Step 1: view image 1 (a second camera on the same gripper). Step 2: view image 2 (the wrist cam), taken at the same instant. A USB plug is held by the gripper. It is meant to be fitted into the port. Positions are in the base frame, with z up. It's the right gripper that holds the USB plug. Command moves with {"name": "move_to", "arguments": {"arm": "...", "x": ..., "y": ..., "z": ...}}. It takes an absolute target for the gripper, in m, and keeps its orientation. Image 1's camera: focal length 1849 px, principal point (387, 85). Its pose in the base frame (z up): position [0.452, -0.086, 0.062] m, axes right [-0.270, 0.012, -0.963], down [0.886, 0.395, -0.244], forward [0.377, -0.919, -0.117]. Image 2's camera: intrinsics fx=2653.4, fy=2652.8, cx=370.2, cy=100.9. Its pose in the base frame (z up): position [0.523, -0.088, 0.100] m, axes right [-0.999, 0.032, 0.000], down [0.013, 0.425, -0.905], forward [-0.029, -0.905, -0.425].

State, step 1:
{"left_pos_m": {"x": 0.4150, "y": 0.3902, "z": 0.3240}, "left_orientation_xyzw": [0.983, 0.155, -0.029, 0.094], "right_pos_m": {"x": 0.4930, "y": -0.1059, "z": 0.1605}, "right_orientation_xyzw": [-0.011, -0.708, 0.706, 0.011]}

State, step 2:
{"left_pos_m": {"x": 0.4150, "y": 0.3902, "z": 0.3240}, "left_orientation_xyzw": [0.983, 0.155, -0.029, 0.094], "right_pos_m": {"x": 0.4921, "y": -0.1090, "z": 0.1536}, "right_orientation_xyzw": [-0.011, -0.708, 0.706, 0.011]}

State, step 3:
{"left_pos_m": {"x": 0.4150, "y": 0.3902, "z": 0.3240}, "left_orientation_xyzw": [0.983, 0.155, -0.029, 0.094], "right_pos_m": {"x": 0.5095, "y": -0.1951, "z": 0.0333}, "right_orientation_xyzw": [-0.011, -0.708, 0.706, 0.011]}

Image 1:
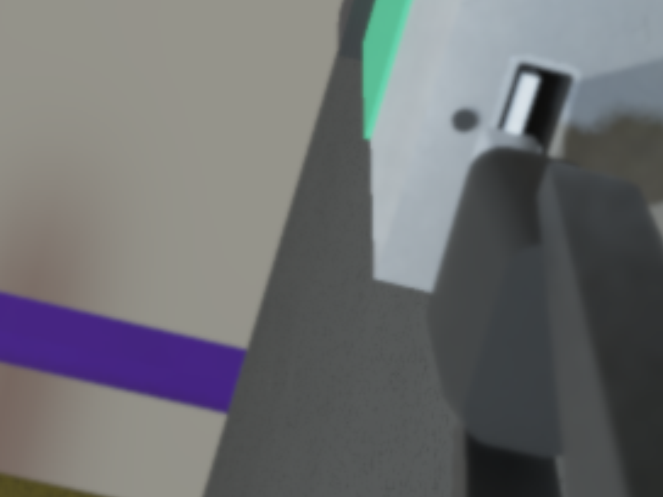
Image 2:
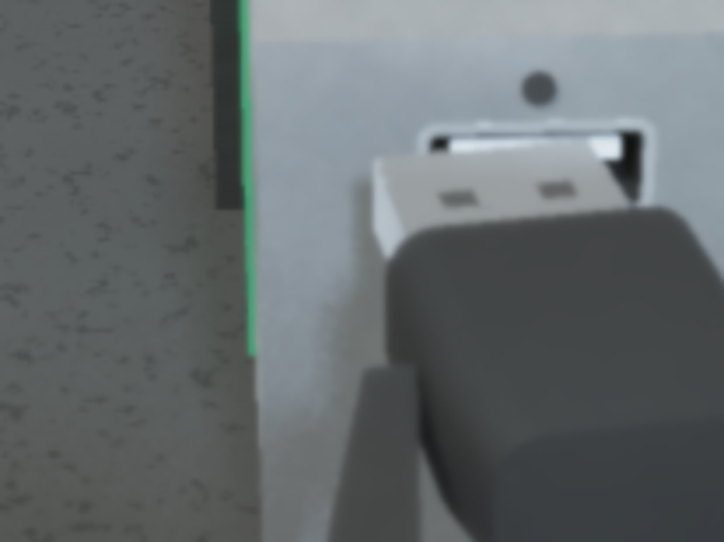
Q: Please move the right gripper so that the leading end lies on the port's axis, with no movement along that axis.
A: {"name": "move_to", "arguments": {"arm": "right", "x": 0.5057, "y": -0.1952, "z": 0.0308}}
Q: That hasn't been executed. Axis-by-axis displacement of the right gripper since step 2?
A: {"x": 0.0174, "y": -0.0861, "z": -0.1203}
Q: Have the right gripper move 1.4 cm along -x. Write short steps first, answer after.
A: Now at {"x": 0.5095, "y": -0.1951, "z": 0.0333}
Move by {"x": -0.0140, "y": 0.0000, "z": 0.0000}
x: 0.5095 - 0.0140 = 0.4955
y: -0.1951 + 0.0000 = -0.1951
z: 0.0333 + 0.0000 = 0.0333
=> {"name": "move_to", "arguments": {"arm": "right", "x": 0.4955, "y": -0.1951, "z": 0.0333}}
